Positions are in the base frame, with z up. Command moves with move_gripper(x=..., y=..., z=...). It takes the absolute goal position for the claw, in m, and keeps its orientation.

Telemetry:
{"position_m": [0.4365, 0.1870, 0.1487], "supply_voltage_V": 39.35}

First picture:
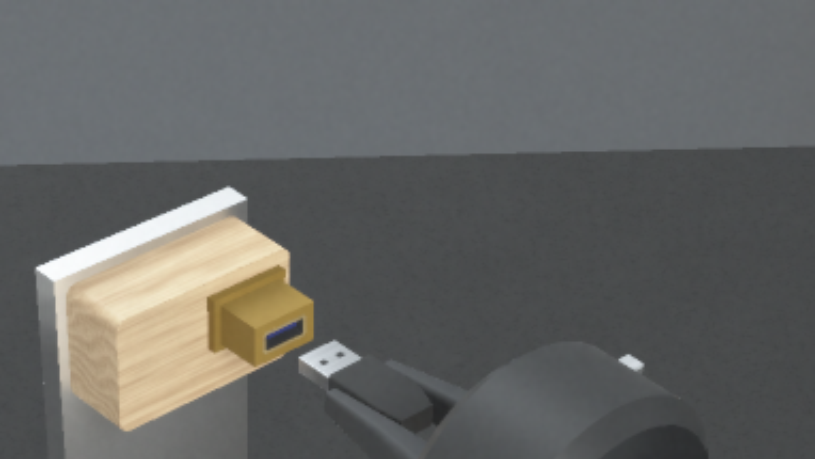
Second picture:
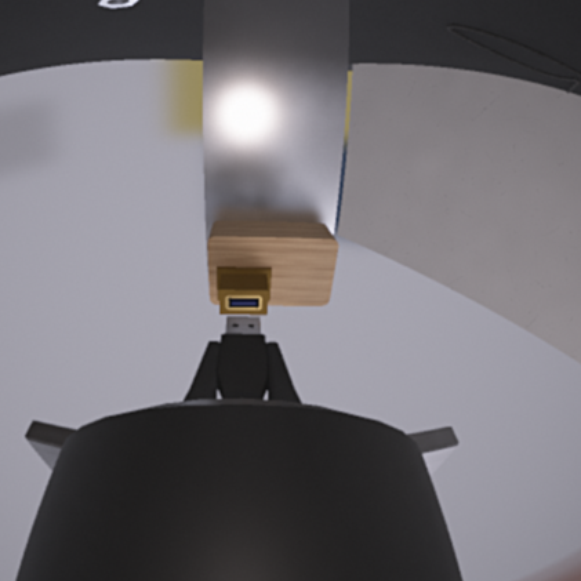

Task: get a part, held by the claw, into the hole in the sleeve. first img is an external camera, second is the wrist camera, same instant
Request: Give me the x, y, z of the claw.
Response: [0.4365, 0.1870, 0.1487]
